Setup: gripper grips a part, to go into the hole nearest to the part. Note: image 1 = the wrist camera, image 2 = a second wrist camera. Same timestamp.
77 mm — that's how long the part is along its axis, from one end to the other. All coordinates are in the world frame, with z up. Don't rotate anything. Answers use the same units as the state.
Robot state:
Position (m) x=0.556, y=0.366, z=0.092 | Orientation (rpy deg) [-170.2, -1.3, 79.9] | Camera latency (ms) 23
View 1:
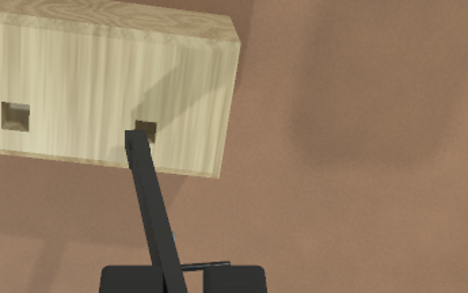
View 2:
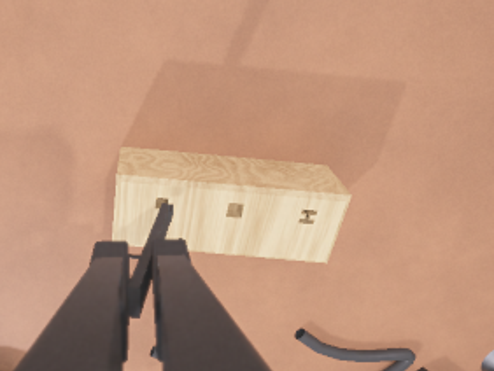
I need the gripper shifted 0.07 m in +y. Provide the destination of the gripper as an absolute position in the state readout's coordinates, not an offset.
x=0.556, y=0.436, z=0.092
